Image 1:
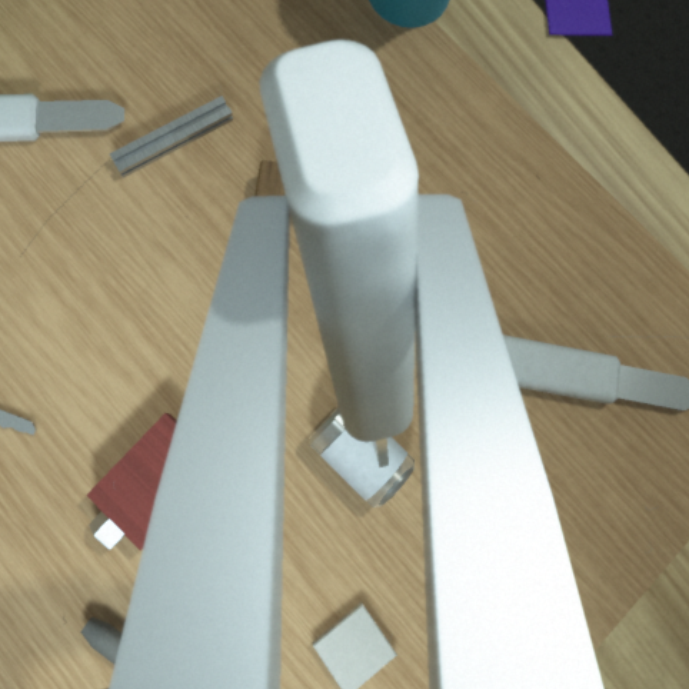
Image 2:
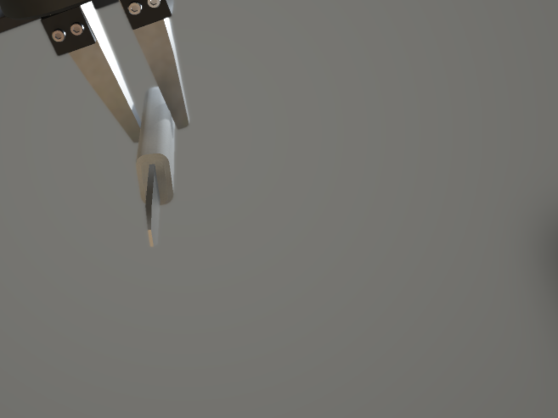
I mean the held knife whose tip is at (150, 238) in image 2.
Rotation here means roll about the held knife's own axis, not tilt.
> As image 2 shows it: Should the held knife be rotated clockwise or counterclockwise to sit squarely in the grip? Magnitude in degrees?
13.8° counterclockwise
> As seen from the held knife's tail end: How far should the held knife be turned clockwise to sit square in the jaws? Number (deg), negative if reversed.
13.8
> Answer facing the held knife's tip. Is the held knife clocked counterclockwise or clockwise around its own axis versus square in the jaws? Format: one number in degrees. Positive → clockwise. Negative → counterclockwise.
13.8
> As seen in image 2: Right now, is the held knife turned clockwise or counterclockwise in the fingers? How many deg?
13.8° clockwise
